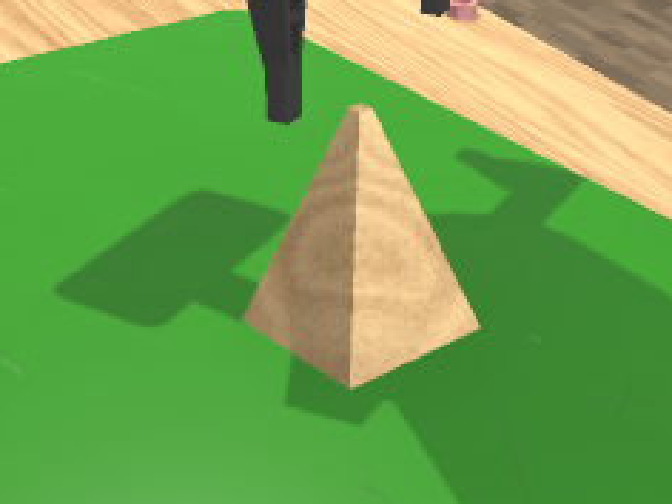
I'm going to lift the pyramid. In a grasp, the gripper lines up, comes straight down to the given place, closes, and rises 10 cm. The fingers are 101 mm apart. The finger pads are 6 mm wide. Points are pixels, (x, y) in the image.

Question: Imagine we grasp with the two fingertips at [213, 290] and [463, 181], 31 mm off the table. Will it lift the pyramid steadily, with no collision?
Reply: Yes.
